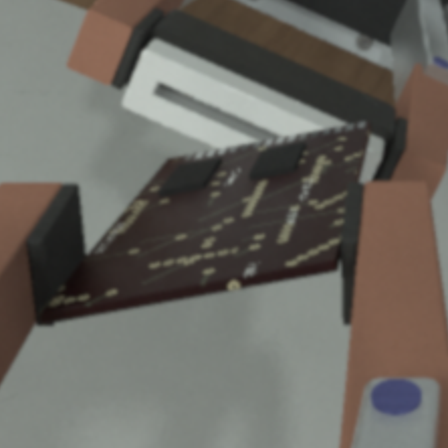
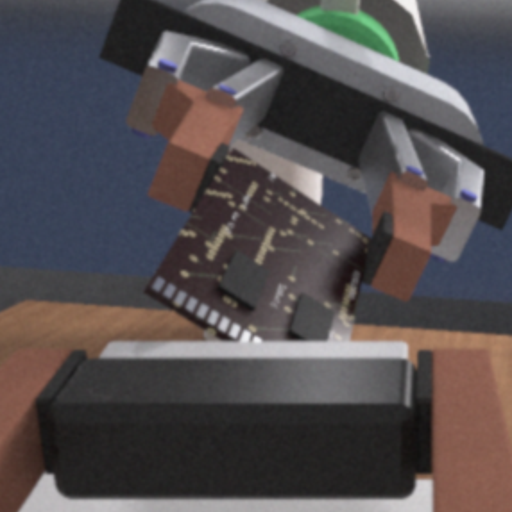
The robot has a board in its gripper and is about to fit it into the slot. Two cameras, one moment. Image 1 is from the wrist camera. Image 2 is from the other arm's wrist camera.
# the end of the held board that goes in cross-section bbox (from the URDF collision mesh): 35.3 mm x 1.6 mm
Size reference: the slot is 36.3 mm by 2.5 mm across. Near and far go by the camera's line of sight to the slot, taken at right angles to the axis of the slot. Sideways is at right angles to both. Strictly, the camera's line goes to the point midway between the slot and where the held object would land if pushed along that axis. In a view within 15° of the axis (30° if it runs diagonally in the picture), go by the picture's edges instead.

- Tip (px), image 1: (269, 143)
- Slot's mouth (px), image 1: (251, 131)
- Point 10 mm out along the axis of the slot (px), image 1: (241, 152)
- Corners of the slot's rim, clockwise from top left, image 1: (158, 82), (349, 166), (343, 178), (153, 95)
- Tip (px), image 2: (241, 349)
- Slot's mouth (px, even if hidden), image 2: (260, 375)
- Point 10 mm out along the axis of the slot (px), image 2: (269, 347)
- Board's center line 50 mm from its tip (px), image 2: (291, 220)
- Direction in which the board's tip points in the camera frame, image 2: [-0.03, 0.41, -0.91]
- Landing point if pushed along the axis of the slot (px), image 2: (235, 365)
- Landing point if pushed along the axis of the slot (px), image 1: (274, 131)
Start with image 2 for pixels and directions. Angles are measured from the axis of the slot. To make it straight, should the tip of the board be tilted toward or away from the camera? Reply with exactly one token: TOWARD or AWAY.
TOWARD
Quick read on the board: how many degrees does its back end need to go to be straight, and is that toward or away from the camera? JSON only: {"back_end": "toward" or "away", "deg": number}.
{"back_end": "away", "deg": 5.8}
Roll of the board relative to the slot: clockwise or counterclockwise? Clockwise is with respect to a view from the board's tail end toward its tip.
Counterclockwise
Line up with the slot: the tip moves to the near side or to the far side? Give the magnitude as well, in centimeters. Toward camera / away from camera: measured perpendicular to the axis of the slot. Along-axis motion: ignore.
0.0 cm
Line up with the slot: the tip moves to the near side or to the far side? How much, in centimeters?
0.0 cm
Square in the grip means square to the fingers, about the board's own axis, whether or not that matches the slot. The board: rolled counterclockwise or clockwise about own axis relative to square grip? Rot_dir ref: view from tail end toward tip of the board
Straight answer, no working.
Counterclockwise
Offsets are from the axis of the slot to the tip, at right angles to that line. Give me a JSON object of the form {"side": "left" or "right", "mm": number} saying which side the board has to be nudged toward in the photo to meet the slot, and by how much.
{"side": "right", "mm": 4}
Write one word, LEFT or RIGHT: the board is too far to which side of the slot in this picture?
LEFT
